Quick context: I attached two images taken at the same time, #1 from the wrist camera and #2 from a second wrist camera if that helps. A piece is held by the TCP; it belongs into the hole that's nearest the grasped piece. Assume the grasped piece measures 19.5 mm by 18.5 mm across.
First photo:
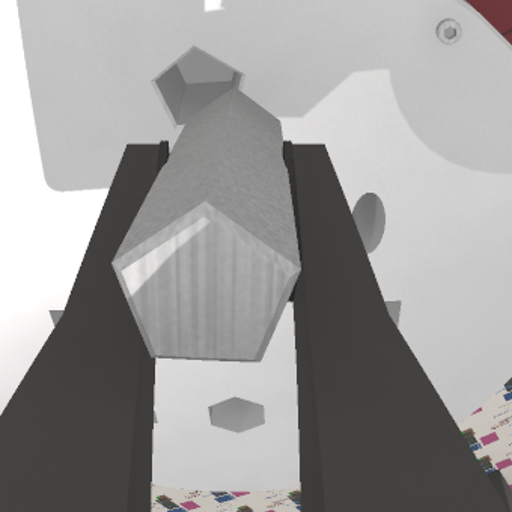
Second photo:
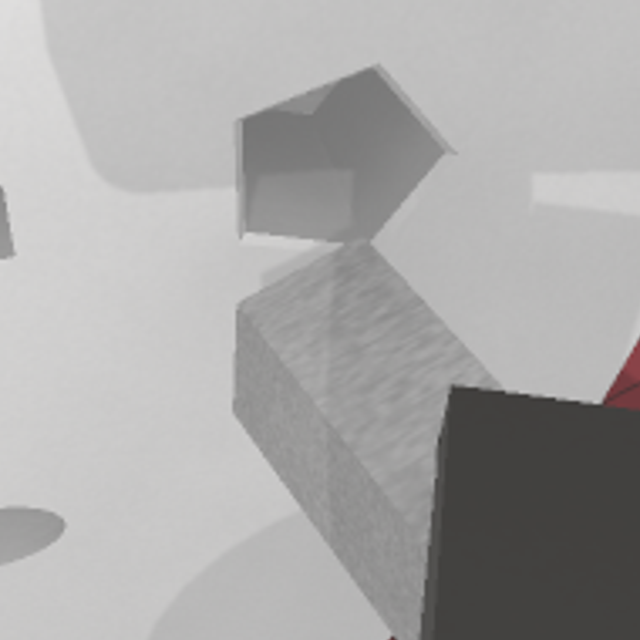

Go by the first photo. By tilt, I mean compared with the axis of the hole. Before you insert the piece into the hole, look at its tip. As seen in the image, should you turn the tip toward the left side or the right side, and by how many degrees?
The left side, 3 degrees

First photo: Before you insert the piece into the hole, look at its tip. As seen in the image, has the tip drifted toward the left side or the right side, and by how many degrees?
The right side, 3 degrees

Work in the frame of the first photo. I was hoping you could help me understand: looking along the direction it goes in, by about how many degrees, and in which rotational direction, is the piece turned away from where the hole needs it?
5° clockwise

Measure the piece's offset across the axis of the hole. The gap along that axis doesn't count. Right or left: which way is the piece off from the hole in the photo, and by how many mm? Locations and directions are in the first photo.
Right, 8.6 mm

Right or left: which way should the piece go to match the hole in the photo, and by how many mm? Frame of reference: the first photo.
Left, 8.6 mm

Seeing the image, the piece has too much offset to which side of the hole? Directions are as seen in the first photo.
The right

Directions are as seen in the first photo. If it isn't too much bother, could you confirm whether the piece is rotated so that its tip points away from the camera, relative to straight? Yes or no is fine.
Yes

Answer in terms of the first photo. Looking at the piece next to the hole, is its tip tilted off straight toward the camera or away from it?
Its tip is tilted off away from the camera.

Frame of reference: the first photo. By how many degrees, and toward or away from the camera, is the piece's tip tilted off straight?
15 degrees, away from the camera.

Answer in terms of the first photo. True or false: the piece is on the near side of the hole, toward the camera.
False
